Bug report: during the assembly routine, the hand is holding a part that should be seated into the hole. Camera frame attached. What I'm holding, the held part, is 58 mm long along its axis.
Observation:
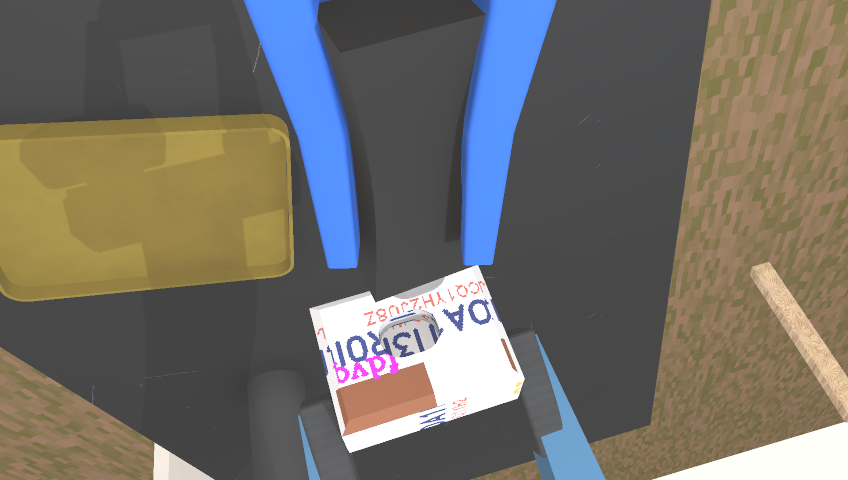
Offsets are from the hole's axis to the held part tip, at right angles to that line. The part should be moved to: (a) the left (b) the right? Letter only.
a
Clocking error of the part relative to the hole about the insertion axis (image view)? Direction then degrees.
CCW 6.6 deg
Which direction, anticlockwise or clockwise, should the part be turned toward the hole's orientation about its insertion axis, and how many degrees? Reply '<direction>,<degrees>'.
clockwise,6.6
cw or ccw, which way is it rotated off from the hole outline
ccw
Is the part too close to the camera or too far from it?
Too far
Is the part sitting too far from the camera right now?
Yes
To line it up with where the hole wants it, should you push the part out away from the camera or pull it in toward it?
Pull in
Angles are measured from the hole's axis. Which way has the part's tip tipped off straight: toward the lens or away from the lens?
Toward the lens, by 11.4°.
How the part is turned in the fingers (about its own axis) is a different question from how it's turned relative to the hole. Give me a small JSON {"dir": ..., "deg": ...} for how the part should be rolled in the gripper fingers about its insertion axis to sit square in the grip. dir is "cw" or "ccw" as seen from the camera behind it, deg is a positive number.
{"dir": "cw", "deg": 22.8}
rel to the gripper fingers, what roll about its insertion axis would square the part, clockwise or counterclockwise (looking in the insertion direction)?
clockwise
